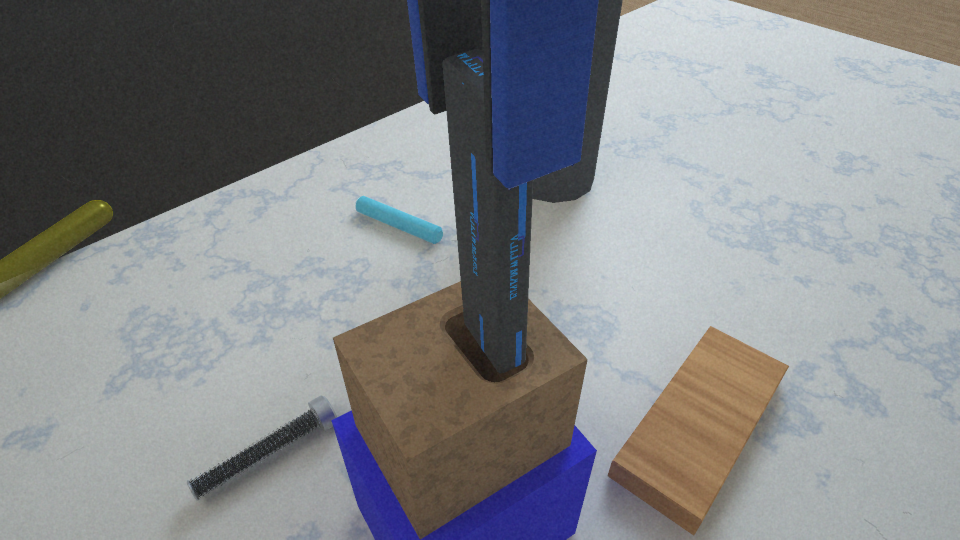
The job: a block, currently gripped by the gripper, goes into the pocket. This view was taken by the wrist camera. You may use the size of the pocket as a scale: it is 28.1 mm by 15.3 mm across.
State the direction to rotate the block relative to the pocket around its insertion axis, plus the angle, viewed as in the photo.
counterclockwise, 4°

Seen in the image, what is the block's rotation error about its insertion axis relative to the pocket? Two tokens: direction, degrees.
clockwise 4

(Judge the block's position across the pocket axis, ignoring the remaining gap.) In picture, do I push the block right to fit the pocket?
No

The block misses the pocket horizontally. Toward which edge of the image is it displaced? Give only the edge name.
right

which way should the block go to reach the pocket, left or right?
left

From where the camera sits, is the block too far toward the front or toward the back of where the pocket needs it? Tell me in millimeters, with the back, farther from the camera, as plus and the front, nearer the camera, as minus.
-2 mm

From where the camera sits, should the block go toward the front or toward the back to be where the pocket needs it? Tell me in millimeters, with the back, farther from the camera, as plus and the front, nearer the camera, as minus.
+2 mm

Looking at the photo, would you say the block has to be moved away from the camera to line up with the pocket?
Yes

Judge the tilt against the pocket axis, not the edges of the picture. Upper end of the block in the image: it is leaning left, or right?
left

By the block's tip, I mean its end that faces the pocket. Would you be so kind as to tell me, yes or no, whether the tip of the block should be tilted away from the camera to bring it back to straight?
No

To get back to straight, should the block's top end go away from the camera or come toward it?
Away
